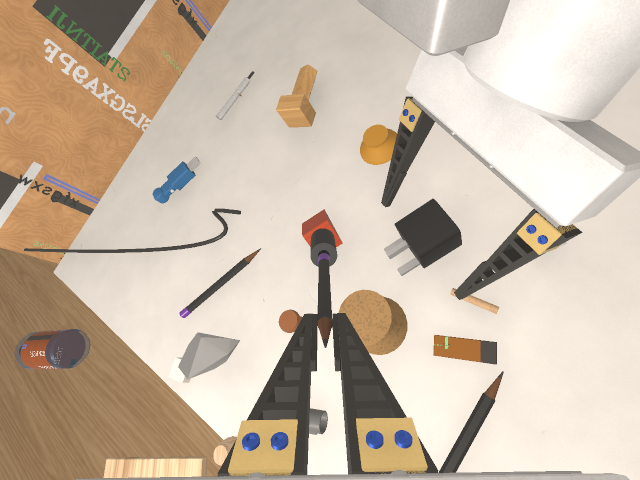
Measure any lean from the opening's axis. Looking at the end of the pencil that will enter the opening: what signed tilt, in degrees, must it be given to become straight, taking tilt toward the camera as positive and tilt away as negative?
2°
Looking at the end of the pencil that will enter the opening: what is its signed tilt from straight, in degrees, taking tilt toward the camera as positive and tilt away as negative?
-2°
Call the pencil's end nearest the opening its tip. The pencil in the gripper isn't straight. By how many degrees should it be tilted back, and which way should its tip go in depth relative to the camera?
2°, tip toward the camera
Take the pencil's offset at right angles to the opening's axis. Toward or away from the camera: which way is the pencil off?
Toward the camera
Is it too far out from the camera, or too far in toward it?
Too far in toward the camera, 8 mm.
